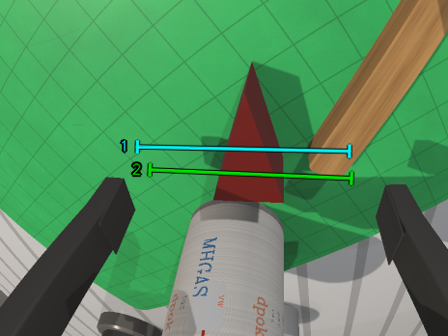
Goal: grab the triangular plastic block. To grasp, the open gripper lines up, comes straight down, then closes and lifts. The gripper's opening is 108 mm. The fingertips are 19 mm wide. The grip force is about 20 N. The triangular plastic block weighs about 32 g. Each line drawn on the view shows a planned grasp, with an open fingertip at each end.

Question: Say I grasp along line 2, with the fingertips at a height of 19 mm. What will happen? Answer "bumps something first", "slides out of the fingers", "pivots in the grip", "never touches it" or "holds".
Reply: holds
